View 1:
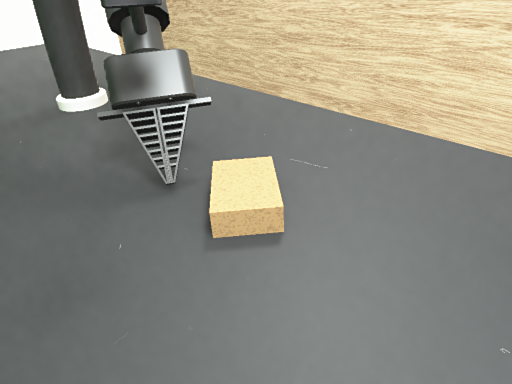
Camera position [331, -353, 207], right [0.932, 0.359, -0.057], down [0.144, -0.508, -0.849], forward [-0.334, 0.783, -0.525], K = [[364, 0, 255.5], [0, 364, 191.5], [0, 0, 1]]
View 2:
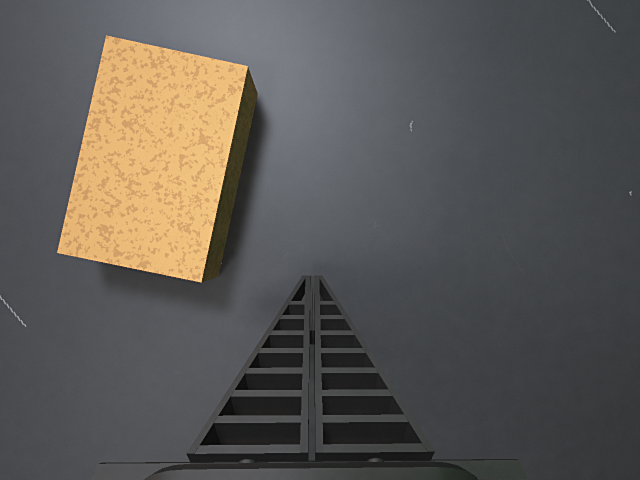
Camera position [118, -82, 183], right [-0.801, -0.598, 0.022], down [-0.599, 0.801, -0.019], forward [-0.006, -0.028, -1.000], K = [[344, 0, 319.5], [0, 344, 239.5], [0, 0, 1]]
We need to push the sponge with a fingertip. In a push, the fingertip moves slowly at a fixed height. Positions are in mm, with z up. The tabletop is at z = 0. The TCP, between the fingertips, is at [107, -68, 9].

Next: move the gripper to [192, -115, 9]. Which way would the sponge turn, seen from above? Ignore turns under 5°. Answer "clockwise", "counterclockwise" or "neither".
counterclockwise

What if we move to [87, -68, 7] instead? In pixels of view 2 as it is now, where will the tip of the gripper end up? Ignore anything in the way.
[344, 305]
